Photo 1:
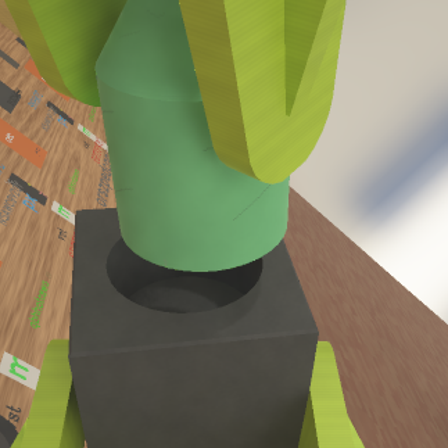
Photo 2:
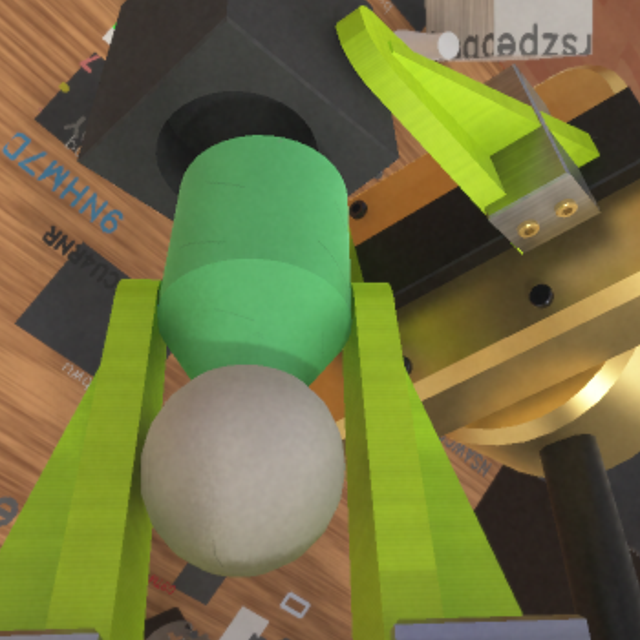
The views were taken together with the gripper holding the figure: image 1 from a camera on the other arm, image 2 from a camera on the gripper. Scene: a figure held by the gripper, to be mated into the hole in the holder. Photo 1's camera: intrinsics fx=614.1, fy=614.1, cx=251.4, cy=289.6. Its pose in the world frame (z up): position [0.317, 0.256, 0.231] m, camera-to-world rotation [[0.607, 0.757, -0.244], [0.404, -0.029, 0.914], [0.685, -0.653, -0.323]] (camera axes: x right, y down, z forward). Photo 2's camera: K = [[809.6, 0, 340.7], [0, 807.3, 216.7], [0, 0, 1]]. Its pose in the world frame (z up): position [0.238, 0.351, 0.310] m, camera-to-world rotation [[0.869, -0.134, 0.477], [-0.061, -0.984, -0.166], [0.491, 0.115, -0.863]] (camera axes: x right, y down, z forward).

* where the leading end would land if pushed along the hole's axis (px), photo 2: x=264, y=159

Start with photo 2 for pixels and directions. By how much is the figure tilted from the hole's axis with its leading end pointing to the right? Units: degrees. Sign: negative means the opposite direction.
2

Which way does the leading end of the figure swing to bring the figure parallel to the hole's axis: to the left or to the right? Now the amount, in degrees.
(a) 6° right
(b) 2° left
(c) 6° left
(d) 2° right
b
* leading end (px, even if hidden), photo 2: x=264, y=198
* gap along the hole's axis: 9 mm
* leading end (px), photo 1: x=204, y=222
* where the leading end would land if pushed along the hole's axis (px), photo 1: x=204, y=271
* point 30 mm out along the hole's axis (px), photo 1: x=180, y=70
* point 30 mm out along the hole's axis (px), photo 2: x=229, y=309
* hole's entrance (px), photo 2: x=237, y=158
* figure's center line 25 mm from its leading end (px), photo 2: x=253, y=337

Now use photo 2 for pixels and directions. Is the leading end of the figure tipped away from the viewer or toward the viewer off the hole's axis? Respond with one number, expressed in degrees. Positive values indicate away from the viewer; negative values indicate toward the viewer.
-1

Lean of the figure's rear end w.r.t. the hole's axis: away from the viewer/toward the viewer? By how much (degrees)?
1° away
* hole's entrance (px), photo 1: x=185, y=260

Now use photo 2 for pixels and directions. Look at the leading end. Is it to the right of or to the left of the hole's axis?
right

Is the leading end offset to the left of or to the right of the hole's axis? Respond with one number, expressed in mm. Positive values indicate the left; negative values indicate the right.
-4

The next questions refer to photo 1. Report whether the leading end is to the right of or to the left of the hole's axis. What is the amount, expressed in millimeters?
3 mm right

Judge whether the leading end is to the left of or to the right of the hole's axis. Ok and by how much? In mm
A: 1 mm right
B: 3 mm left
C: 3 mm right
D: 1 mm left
C
